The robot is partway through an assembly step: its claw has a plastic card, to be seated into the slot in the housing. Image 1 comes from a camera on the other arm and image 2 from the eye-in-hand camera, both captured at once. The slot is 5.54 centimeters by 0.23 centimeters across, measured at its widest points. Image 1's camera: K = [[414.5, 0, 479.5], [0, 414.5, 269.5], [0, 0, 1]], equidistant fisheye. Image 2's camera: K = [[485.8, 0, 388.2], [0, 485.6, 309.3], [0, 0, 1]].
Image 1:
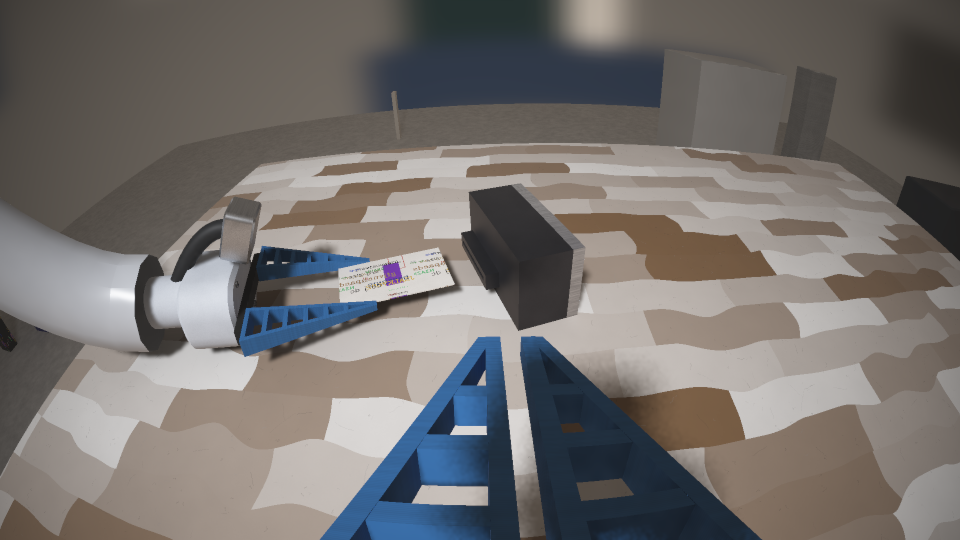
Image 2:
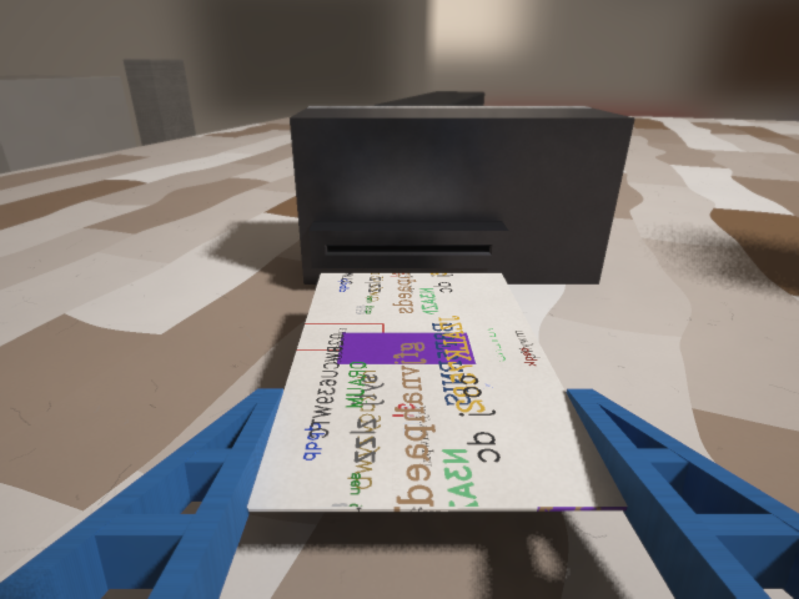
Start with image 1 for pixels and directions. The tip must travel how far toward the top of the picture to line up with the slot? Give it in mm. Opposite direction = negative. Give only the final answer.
0
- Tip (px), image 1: [446, 264]
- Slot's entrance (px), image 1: [472, 259]
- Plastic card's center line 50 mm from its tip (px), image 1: [384, 278]
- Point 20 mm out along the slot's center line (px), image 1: [448, 264]
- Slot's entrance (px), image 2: [408, 249]
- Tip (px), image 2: [411, 274]
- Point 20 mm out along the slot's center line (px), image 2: [410, 272]
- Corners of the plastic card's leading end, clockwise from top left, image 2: [325, 273], [496, 273], [496, 275], [325, 276]
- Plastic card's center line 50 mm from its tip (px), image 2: [421, 368]
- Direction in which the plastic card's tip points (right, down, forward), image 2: [0.00, -0.45, 0.89]
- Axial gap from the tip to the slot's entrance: 22 mm
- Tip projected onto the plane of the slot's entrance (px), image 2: [408, 249]
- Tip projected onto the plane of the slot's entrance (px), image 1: [472, 259]
